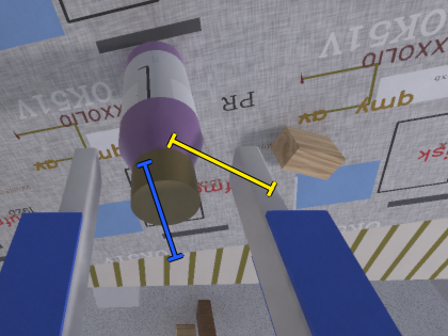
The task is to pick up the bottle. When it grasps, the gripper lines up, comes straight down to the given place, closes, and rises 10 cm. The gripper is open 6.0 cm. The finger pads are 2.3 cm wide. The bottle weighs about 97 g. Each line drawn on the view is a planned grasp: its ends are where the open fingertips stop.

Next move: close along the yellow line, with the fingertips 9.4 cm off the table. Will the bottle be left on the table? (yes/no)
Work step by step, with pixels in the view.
Open fingertips: [171, 140] and [271, 188]
Way in: a finger hits the bottle at [158, 193].
Answer: yes
